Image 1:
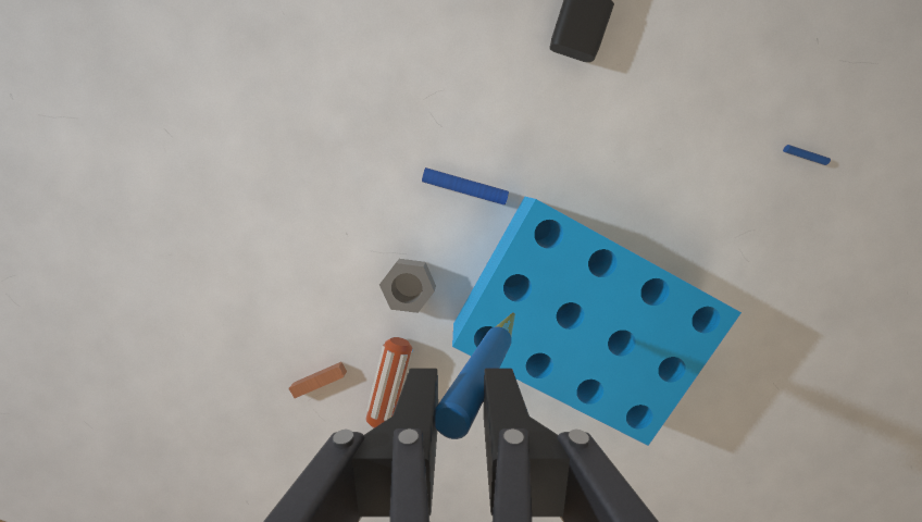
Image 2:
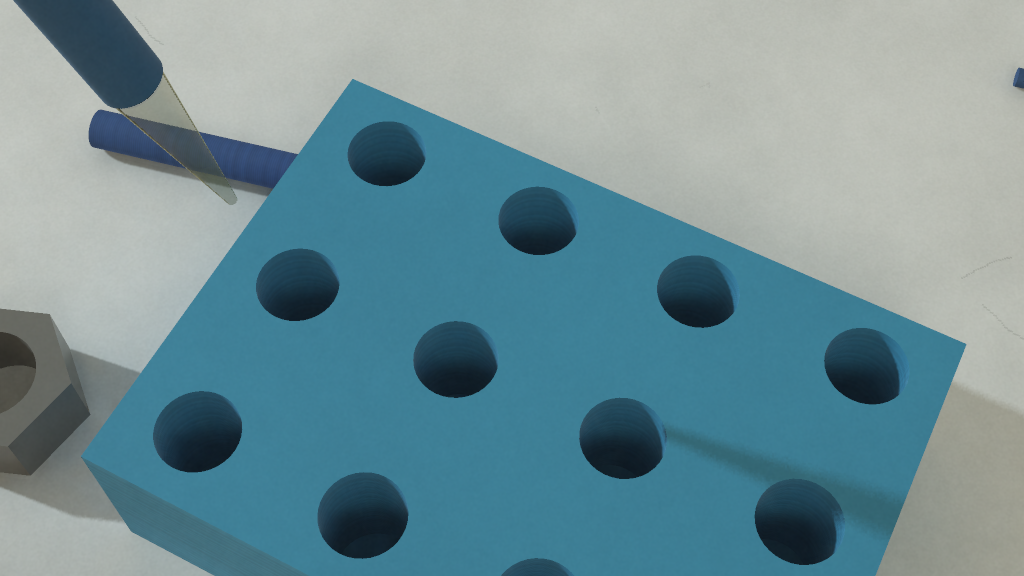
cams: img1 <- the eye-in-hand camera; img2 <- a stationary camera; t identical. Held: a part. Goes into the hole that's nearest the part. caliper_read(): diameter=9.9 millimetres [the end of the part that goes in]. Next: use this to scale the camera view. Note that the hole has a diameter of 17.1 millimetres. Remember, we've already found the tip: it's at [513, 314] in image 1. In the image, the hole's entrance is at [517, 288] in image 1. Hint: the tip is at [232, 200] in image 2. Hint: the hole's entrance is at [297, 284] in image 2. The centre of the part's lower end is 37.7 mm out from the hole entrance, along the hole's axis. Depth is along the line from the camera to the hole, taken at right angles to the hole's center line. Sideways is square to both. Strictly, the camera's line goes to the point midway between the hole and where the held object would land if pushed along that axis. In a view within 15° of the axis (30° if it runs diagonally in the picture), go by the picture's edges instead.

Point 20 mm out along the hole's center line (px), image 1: [522, 297]
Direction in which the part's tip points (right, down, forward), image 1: [0.29, -0.17, 0.94]
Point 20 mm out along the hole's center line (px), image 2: [285, 233]
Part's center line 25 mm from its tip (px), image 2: [164, 120]
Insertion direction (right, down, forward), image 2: [-0.02, 0.49, 0.87]
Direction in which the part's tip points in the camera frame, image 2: [0.27, 0.47, 0.84]
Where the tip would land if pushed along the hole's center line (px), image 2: [262, 301]
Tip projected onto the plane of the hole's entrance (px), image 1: [505, 294]

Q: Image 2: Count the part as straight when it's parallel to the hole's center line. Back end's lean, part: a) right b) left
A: b

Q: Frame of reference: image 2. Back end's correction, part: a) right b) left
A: a

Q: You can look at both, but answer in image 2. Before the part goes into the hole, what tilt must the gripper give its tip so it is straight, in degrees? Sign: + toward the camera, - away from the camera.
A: -6°

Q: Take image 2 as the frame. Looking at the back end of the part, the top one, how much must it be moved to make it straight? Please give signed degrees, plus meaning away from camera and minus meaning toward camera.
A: -6°

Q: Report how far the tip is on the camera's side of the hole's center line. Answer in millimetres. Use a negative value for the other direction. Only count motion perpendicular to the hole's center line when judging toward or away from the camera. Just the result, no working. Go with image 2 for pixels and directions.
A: 2

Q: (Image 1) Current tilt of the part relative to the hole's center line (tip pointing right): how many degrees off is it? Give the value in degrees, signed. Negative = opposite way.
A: 15
